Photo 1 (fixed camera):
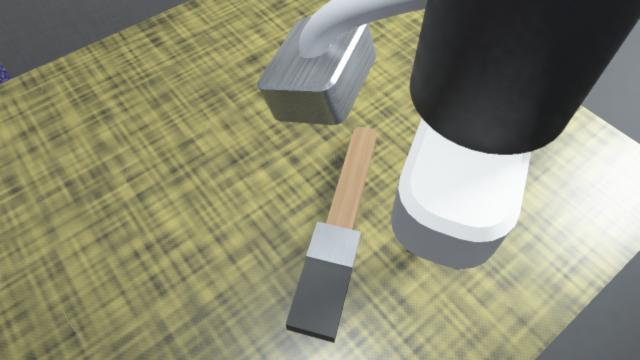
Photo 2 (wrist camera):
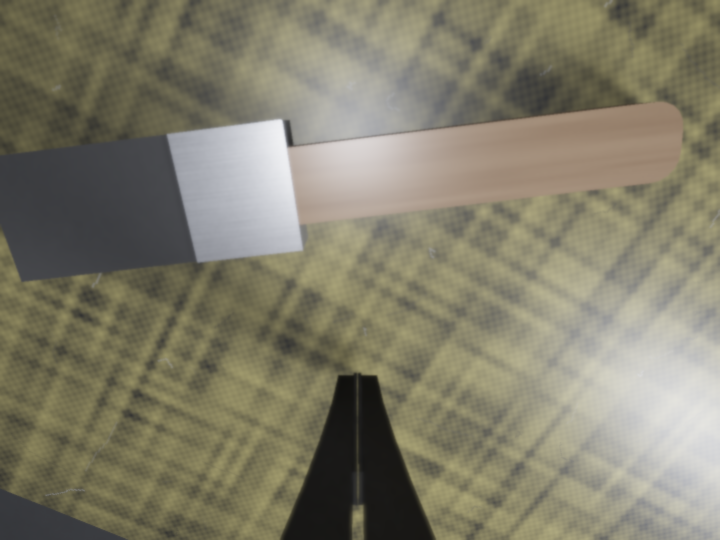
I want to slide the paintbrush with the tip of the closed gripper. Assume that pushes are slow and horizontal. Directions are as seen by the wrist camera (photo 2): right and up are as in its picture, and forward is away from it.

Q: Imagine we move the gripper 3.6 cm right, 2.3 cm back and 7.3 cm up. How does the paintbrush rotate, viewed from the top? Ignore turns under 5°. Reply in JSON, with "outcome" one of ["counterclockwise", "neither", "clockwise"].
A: {"outcome": "counterclockwise"}
